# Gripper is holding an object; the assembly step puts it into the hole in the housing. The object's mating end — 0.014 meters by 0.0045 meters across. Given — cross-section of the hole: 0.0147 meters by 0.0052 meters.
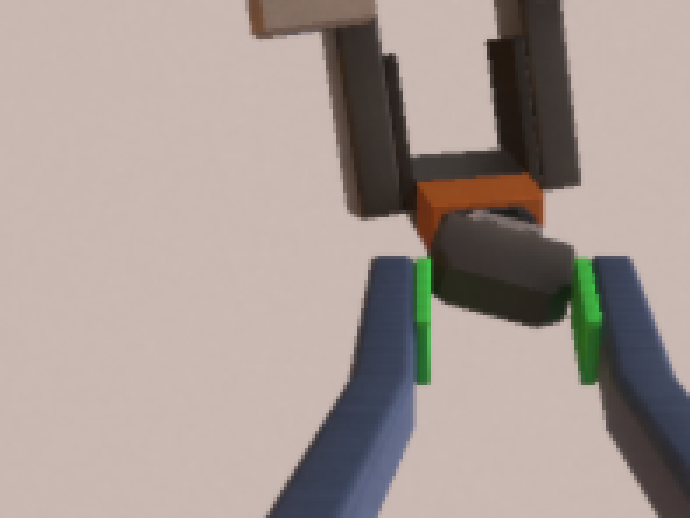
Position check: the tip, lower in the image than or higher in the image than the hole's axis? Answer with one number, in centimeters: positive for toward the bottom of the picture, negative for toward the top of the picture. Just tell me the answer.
-0.31

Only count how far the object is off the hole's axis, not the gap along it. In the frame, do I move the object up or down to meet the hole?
down

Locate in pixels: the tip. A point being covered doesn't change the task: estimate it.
[507, 231]

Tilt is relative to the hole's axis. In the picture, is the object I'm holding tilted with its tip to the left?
No

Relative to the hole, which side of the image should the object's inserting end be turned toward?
Left

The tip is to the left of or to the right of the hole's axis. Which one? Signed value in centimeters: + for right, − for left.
0.01

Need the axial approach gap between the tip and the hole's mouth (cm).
1.02 cm

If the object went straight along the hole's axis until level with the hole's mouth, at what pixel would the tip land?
[489, 207]

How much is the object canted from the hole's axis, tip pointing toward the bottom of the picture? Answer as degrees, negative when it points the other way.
5

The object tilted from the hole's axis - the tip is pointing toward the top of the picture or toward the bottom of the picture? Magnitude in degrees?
Down, 5°

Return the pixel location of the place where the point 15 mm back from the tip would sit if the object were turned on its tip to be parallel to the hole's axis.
[536, 272]

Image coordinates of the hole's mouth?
[488, 226]

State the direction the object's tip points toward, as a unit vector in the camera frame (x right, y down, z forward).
[0.12, -0.35, 0.93]

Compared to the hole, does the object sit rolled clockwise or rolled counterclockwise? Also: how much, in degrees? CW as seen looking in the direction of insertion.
Clockwise, 14°
